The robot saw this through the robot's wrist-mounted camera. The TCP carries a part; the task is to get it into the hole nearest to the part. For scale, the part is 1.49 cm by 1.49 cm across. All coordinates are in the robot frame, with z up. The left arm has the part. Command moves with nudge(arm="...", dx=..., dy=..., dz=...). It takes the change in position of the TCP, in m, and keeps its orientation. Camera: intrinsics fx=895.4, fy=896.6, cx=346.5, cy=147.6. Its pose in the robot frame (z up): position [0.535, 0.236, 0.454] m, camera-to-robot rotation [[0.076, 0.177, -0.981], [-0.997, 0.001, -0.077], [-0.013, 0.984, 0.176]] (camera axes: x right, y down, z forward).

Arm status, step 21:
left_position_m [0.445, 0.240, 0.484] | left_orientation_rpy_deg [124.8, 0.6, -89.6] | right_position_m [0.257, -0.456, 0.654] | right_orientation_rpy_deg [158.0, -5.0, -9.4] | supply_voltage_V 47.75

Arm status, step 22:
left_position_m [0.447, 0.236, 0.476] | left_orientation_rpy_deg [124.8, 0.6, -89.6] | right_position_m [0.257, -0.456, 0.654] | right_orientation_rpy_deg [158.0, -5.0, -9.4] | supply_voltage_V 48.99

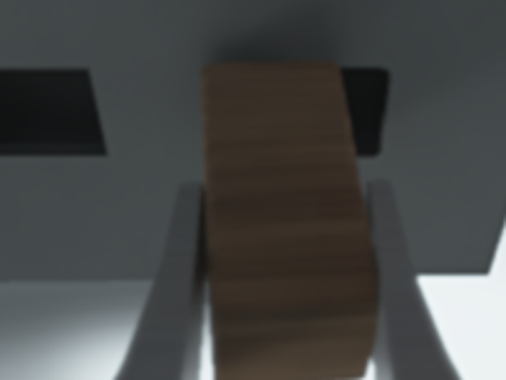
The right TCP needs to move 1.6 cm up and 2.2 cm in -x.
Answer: nudge(arm="right", dx=-0.022, dy=0.000, dz=0.016)
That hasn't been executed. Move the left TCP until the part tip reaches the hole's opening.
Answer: nudge(arm="left", dx=-0.002, dy=-0.006, dz=0.001)
